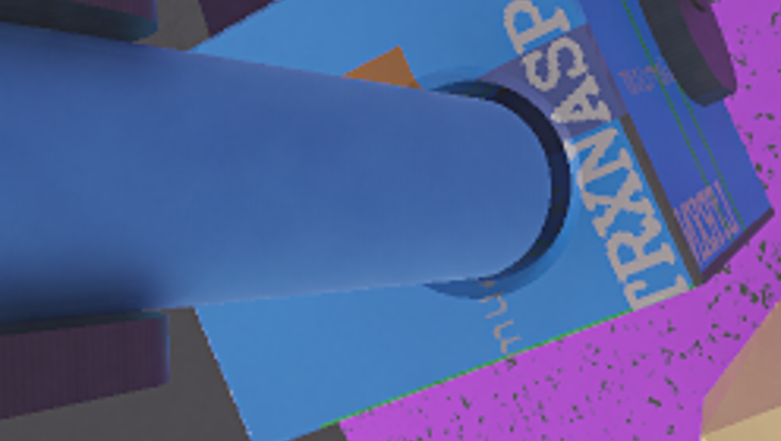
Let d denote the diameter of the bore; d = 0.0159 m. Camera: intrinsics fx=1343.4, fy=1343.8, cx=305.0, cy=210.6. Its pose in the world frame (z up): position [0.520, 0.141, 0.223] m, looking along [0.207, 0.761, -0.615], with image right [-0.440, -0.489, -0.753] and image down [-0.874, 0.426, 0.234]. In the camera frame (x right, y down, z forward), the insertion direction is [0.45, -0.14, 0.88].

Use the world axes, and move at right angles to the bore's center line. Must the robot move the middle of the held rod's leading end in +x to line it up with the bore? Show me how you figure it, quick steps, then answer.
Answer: Move down in the image ≈ -0.5 mm, along [-0.98, 0.21, -0.02]
Move away from the camera ≈ 1.9 mm, along [0.19, 0.90, 0.40]
x: -0.5 × -0.98 + 1.9 × 0.19 = 0.9 mm
=> Yes
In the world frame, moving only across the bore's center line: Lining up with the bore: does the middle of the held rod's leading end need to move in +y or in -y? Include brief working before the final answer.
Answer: Move down in the image ≈ -0.5 mm, along [-0.98, 0.21, -0.02]
Move away from the camera ≈ 1.9 mm, along [0.19, 0.90, 0.40]
y: -0.5 × 0.21 + 1.9 × 0.9 = 1.6 mm
=> +y
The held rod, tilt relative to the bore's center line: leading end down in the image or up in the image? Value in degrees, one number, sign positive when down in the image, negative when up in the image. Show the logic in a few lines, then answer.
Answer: Leading end at (472, 188)
30 mm back along its center line: (237, 181)
If it were straight, that would be at (285, 258)
The difference has a component of 89.8 px up in the image
At about 18.17 px/mm, that's 89.8 / 18.17 = 4.9 mm
Its back end leans asin(4.9 / 30) = 9° that way, so its leading end points down in the image
=> 9
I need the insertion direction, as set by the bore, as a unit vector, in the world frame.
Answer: [0.11, 0.39, -0.91]
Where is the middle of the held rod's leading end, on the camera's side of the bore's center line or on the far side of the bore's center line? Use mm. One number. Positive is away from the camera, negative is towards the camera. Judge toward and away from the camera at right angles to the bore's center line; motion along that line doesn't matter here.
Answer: -1.9
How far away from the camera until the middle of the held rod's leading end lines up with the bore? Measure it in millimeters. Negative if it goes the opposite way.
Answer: 1.9
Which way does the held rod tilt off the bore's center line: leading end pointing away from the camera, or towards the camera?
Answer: Towards
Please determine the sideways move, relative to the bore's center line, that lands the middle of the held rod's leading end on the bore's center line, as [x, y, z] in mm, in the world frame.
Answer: [0.8, 1.6, 0.8]
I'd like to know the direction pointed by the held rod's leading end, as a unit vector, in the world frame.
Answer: [-0.06, 0.38, -0.92]
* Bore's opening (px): (467, 183)
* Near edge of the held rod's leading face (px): (538, 164)
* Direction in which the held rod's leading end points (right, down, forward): [0.54, 0.00, 0.84]
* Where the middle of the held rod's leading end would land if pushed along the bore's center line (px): (490, 182)
